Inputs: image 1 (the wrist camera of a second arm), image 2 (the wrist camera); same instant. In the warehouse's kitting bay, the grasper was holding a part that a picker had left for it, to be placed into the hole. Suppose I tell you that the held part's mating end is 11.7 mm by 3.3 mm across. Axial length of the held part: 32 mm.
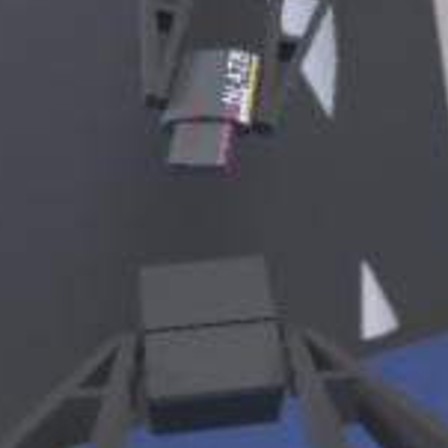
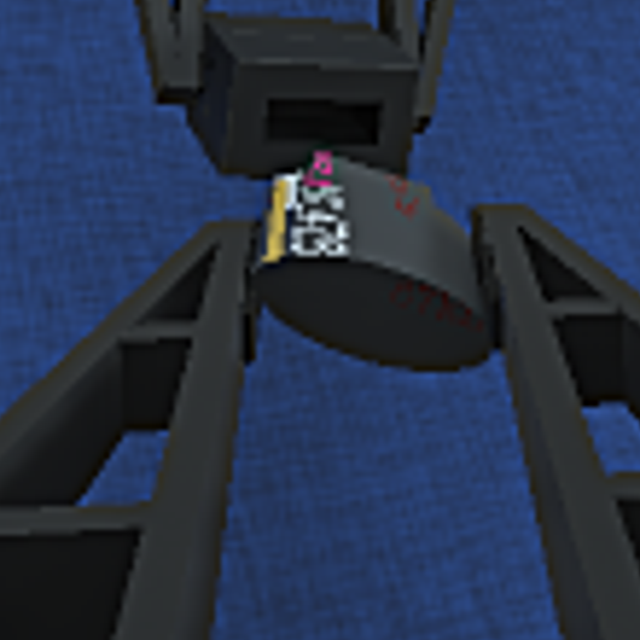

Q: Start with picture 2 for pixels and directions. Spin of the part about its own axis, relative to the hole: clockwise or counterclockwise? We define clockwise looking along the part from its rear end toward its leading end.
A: Clockwise
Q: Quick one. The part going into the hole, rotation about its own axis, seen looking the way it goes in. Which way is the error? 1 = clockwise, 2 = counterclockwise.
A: 1
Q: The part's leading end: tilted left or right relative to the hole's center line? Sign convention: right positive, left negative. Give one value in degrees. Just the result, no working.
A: +15
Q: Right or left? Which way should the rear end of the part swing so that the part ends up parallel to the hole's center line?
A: Right
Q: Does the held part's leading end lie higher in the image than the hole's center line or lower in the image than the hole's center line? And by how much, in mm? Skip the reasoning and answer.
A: Higher, 1.1 mm
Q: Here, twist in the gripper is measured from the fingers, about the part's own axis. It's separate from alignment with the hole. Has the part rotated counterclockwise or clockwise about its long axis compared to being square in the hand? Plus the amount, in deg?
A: Clockwise, 20°
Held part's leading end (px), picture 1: (197, 169)
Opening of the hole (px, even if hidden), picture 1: (200, 280)
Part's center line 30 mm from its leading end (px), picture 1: (217, 67)
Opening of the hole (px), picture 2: (323, 122)
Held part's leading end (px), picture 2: (368, 184)
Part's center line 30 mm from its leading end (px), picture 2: (373, 304)
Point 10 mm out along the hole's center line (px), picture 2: (347, 148)
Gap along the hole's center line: 24.5 mm
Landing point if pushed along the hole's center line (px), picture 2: (307, 113)
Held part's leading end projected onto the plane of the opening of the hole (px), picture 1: (211, 276)
